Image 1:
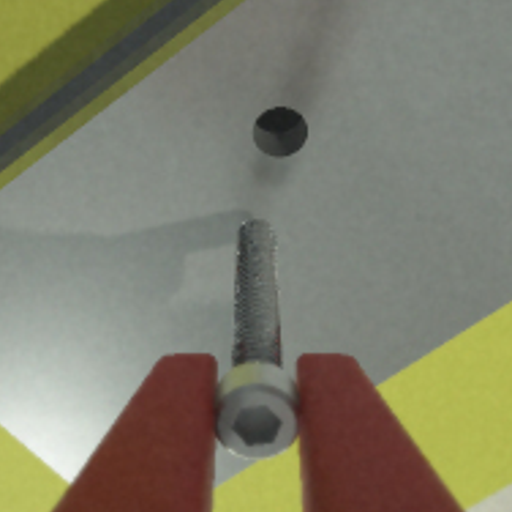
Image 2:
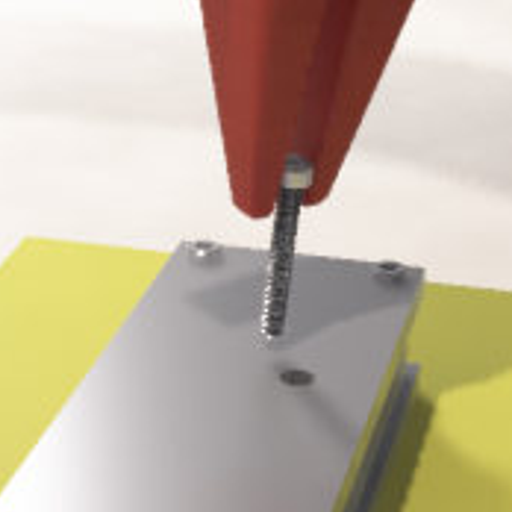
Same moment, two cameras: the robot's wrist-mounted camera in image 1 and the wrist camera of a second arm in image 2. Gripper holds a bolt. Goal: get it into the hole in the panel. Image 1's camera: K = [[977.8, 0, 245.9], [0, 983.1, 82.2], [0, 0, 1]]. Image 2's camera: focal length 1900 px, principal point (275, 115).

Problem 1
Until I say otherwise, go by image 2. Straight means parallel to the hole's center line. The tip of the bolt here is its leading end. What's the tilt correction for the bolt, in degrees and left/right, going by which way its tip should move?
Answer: 5° right
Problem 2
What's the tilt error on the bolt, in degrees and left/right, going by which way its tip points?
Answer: 5° left
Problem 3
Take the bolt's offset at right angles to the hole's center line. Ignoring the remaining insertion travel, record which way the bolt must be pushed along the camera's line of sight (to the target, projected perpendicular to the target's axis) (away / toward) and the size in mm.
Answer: Toward, 9.0 mm
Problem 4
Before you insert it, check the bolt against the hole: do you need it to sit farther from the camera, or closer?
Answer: Closer
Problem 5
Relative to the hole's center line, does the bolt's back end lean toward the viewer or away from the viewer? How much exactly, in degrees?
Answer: toward, 4 degrees
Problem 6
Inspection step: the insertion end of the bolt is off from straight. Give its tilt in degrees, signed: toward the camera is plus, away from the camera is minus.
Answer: -4°
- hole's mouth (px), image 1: (280, 132)
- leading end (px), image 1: (256, 235)
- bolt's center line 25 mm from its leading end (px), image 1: (256, 386)
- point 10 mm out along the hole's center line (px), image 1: (286, 183)
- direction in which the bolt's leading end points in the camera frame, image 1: [0.01, -0.29, 0.96]
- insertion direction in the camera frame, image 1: [-0.02, -0.40, 0.92]
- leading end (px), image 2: (271, 332)
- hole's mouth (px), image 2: (297, 377)
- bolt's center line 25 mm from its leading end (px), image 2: (290, 189)
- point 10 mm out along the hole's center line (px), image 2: (299, 318)
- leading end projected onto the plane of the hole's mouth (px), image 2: (270, 350)
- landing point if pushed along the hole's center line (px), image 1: (255, 218)
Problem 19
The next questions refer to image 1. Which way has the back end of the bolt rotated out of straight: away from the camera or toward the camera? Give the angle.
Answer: Toward the camera, 7°
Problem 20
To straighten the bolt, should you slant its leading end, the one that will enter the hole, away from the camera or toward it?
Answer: toward
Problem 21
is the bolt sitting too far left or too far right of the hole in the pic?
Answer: too far left
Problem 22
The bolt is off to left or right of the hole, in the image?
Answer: Left
